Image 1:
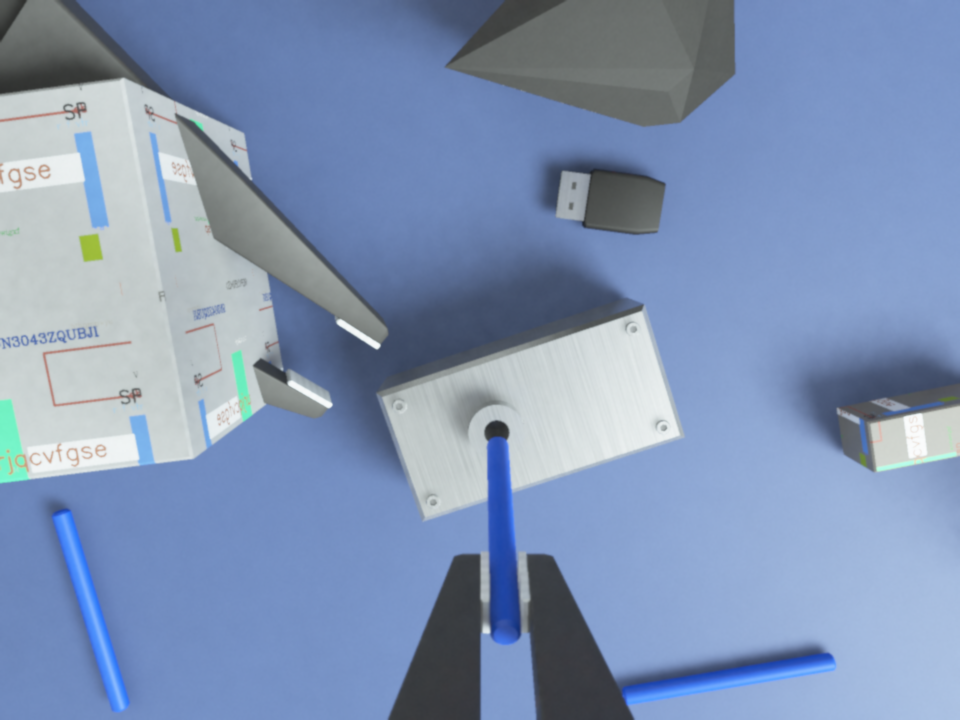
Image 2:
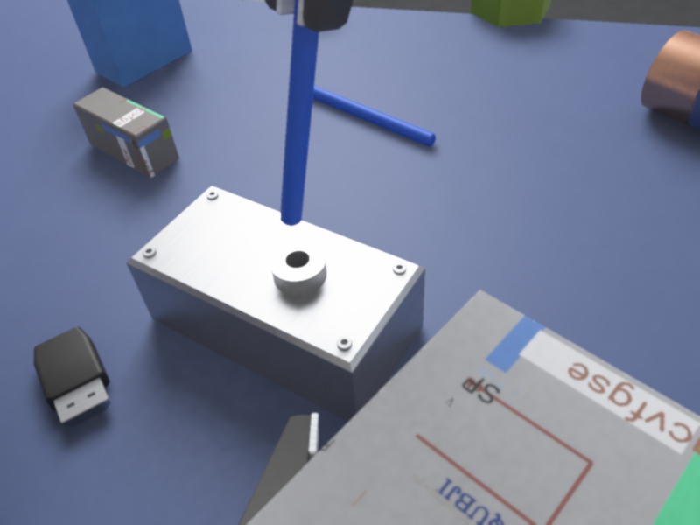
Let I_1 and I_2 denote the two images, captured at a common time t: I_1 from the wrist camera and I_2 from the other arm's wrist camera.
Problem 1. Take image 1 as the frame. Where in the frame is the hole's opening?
[496, 432]
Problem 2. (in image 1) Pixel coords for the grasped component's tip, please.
[497, 445]
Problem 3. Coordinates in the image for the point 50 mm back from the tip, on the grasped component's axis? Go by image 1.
[502, 561]
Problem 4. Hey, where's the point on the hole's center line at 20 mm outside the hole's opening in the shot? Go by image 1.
[498, 451]
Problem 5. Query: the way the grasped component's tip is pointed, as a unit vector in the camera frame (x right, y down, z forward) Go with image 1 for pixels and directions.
[0.00, -0.38, 0.93]
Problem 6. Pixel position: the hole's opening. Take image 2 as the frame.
[297, 259]
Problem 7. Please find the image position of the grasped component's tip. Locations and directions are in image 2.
[290, 221]
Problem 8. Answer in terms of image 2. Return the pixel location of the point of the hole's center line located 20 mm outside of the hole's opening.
[288, 206]
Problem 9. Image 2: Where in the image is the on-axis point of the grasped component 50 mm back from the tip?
[305, 31]
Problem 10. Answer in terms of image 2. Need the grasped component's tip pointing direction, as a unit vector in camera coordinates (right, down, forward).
[-0.12, 0.79, 0.61]
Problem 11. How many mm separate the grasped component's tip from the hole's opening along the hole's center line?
14.6 mm
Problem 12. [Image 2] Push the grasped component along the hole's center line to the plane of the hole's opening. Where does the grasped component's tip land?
[297, 259]
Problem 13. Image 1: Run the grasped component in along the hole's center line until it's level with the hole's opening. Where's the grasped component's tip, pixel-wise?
[496, 432]
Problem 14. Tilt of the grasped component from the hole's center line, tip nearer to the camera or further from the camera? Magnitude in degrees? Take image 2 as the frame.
nearer, 7.1 degrees
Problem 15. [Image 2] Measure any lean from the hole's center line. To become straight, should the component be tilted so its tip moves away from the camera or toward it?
It should be tilted so its tip moves away from the camera.
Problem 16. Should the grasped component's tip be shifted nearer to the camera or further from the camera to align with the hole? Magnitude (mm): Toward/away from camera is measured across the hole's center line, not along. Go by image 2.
further, 0.1 mm
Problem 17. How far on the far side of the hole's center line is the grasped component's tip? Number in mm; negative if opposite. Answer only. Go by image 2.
-0.1
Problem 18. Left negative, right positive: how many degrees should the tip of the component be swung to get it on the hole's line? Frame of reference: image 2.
12.1°
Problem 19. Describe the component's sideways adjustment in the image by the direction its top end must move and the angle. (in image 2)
Left, 12.1°
